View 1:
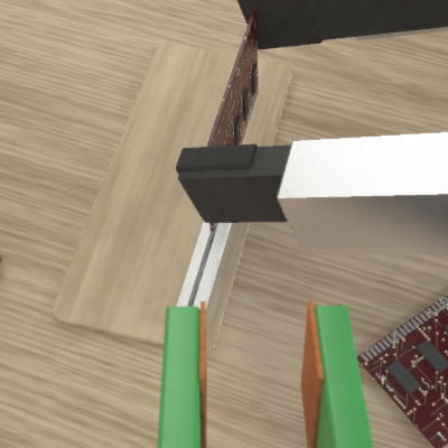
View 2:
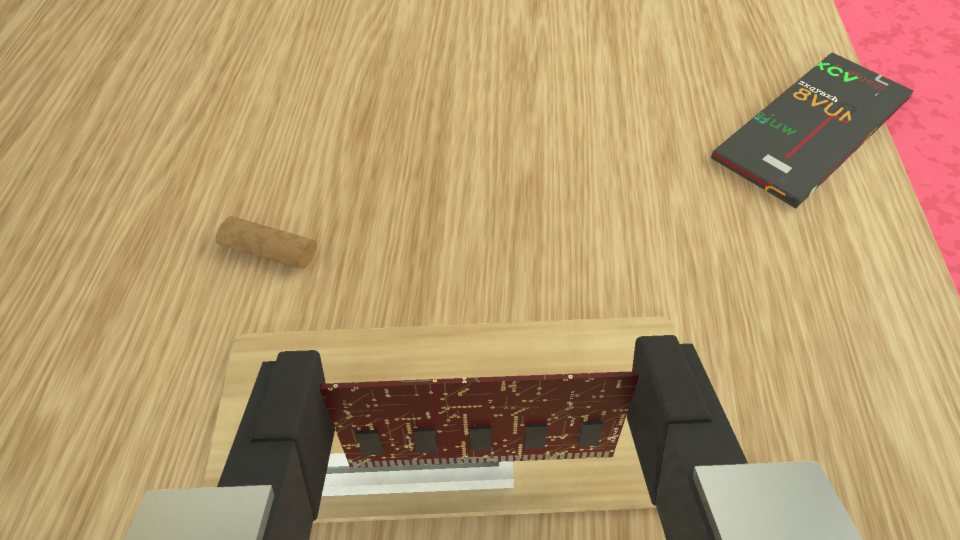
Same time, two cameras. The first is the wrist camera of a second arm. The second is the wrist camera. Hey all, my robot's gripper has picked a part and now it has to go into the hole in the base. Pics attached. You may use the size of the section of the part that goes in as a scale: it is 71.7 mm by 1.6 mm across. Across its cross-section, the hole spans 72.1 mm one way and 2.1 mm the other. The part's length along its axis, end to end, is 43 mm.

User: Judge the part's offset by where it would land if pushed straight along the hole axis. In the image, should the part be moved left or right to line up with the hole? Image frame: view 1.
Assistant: Left
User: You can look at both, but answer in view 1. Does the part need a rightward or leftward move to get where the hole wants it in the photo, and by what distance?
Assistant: Leftward, 8.5 mm
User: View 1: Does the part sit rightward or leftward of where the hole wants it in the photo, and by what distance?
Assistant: Rightward, 8.5 mm
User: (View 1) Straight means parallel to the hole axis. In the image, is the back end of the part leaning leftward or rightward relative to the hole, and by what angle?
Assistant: Leftward, 2°
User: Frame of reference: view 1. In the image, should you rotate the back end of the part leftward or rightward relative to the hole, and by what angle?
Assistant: Rightward, 2°
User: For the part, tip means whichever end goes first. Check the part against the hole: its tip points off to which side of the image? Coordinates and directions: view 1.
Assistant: Right
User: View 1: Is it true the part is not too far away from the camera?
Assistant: No
